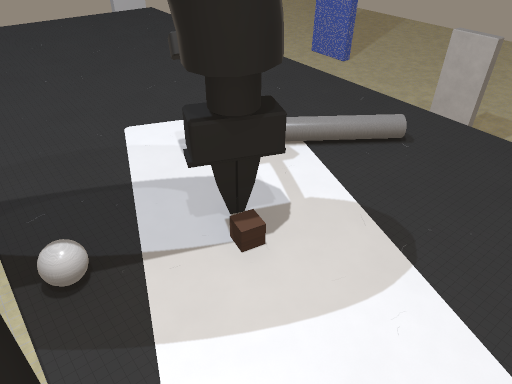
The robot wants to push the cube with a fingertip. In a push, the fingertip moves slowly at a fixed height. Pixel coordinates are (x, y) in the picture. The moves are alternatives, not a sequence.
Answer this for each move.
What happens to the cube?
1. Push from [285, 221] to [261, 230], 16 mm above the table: It slides, and turns clockwise by about 25° (seen from above).
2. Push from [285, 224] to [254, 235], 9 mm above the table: It slides, and turns clockwise by about 20° (seen from above).
